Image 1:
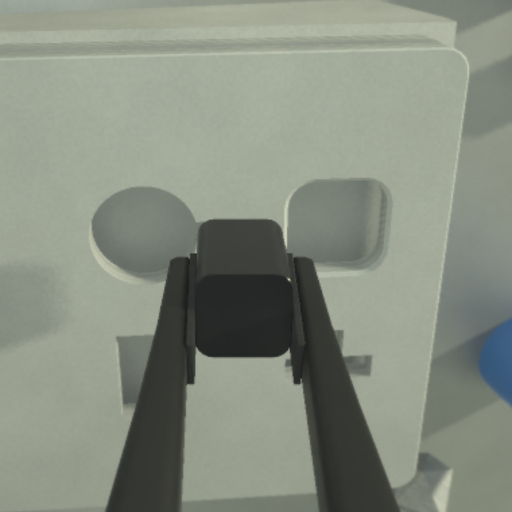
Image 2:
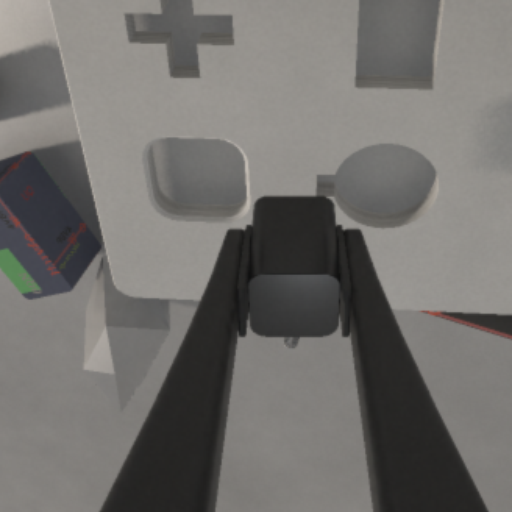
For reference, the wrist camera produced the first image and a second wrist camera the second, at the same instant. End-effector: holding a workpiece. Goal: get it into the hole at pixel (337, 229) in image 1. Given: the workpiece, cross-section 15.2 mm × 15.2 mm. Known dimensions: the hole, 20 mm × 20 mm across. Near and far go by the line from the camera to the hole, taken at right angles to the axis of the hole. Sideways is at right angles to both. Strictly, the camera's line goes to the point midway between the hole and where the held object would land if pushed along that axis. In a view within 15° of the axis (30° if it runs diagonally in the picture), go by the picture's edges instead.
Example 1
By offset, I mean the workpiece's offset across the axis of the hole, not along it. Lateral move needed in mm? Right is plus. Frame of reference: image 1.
19.2 mm

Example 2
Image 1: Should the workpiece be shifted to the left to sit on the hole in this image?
No

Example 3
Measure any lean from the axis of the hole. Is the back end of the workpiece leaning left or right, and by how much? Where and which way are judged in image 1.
Left, 3.9°

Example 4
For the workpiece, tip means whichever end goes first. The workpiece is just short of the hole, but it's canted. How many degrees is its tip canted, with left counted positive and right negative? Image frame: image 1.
-3.9°

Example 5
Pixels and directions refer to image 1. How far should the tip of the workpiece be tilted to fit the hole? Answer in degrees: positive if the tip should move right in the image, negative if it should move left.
-3.9°

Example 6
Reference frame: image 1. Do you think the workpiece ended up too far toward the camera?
Yes

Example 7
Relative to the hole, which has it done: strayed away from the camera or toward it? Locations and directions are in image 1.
toward

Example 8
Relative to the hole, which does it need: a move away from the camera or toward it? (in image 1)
away
